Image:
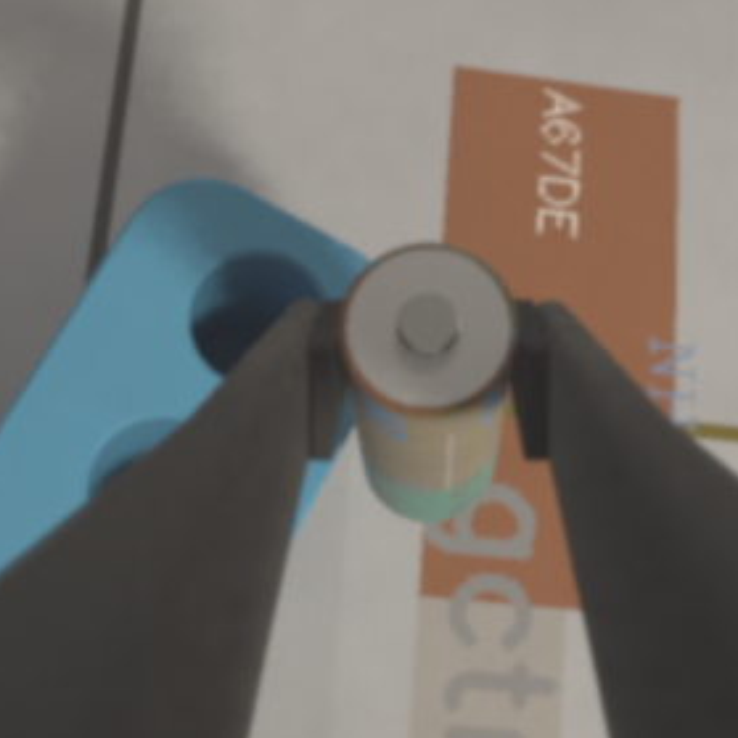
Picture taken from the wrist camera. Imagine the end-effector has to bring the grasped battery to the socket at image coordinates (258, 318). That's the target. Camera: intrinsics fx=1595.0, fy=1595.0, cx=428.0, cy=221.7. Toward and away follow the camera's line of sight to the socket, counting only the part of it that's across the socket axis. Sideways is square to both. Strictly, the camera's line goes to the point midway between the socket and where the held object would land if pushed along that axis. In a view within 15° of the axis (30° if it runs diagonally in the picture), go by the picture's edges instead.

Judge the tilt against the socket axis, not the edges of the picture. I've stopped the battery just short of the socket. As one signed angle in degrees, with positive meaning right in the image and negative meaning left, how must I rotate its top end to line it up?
10°
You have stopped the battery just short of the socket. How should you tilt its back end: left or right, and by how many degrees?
Right, 10°
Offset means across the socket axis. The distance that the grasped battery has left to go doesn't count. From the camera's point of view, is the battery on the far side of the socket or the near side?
The near side
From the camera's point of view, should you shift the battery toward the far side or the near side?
The far side
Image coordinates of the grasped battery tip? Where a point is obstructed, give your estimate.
(428, 457)
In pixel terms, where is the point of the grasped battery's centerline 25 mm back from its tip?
(428, 416)
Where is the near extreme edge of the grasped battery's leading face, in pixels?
(397, 515)
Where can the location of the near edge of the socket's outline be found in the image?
(222, 375)
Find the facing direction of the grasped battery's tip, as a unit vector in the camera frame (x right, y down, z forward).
[0.00, 0.34, 0.94]
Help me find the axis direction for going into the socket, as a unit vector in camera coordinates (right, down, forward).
[-0.19, 0.33, 0.93]
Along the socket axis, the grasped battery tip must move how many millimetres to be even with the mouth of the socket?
3 mm
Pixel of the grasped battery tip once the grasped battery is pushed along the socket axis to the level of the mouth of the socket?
(424, 461)
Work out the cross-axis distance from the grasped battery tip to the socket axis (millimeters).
31 mm
